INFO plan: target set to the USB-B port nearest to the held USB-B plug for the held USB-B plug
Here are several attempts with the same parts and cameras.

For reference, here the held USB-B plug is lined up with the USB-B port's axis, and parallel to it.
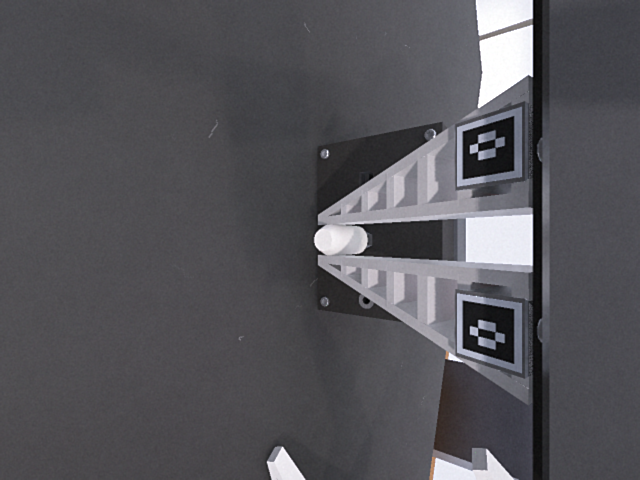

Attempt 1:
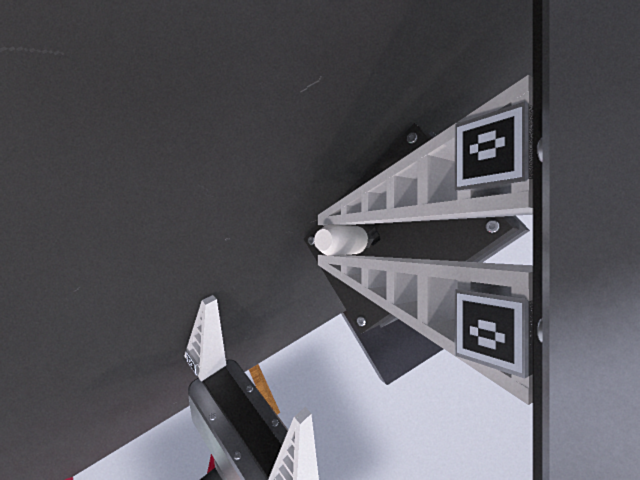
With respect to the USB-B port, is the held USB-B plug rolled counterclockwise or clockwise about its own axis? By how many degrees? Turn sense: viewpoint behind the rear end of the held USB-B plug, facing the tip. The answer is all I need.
22° counterclockwise
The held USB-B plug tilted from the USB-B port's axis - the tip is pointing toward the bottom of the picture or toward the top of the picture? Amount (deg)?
0°
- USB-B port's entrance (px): [373, 237]

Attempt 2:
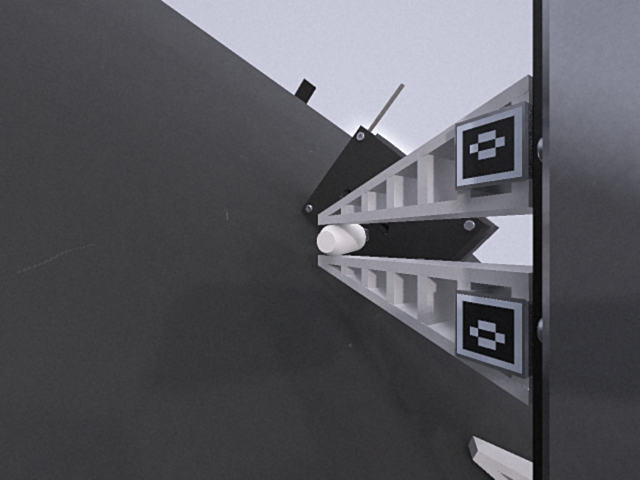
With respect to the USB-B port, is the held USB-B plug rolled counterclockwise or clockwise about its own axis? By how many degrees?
44° clockwise
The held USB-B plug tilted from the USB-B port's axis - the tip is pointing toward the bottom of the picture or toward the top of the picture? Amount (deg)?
4° up
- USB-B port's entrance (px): [381, 228]

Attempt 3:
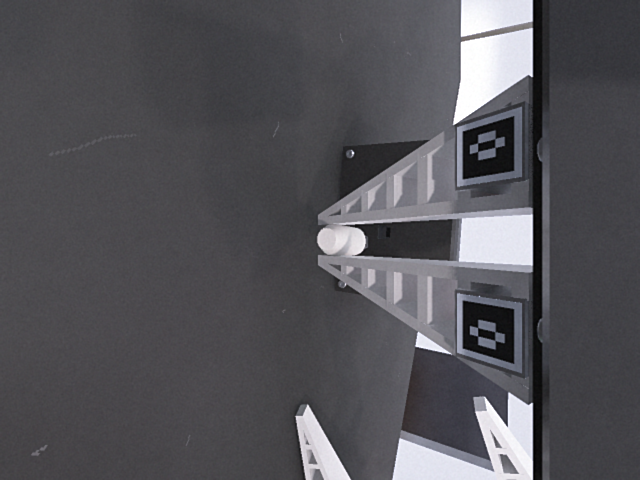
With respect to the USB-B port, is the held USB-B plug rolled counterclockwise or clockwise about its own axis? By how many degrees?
4° counterclockwise
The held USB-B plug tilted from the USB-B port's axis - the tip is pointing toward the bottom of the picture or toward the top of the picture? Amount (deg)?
2° down
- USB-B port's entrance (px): [384, 232]

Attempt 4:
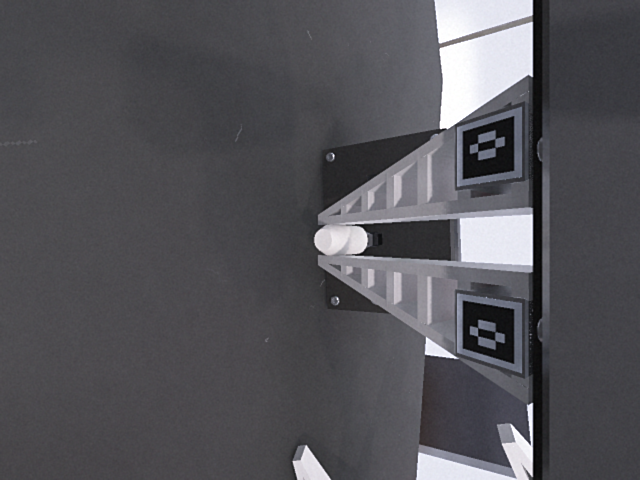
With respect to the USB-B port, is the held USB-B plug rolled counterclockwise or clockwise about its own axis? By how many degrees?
2° clockwise
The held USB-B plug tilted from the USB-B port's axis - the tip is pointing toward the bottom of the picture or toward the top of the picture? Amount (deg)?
1° down
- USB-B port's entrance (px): [375, 239]

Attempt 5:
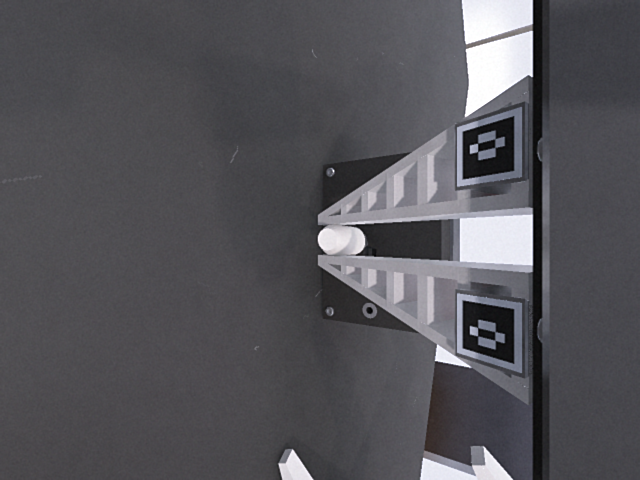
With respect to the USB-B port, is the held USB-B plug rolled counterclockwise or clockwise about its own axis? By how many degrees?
16° counterclockwise
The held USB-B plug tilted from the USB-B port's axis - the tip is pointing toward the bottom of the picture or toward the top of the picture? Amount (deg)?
1° down
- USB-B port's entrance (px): [369, 254]

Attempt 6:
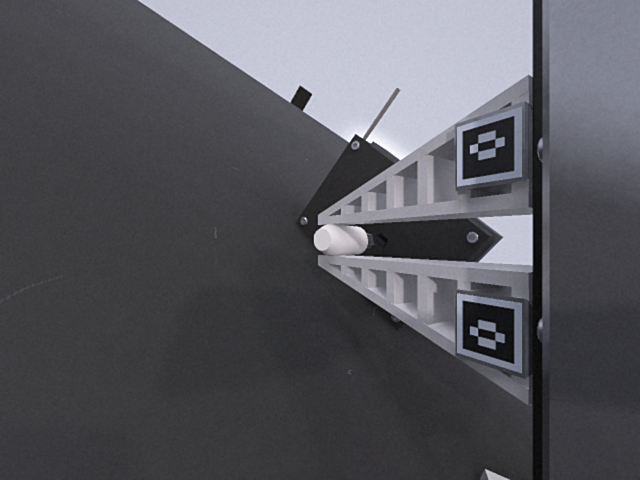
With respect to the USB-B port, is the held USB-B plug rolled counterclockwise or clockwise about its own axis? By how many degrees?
38° clockwise
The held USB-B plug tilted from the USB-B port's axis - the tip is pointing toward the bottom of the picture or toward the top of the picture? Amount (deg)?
1° down
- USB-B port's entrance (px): [380, 241]

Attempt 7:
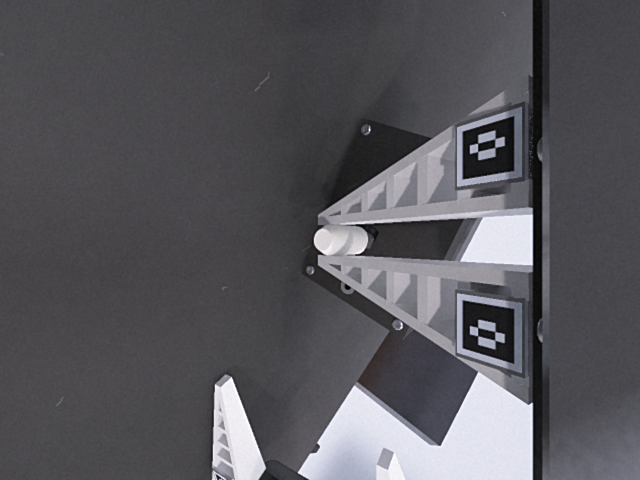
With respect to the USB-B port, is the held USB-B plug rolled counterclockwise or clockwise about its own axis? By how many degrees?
2° clockwise
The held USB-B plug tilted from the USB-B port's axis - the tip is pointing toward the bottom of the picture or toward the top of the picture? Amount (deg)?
1° down
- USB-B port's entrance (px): [370, 234]
